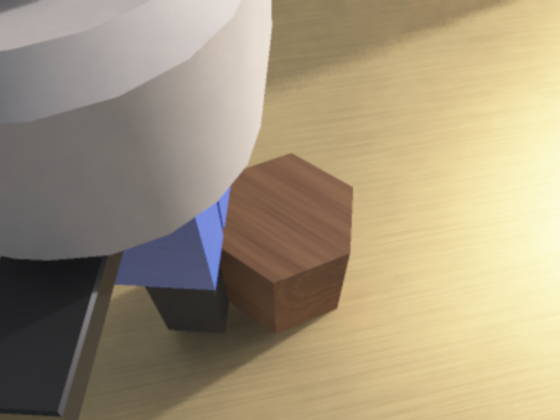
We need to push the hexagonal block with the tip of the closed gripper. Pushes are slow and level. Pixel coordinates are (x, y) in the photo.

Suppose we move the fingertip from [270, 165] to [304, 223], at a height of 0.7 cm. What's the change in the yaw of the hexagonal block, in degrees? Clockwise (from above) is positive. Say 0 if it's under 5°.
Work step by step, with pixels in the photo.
In the photo, it goes mostly down.
The center of mass is at [283, 246]. Projected to the push's height, it's at [283, 265].
The push's line passes right of the center of mass.
Pushing down, right of the center of mass, turns it clockwise.
Answer: 14
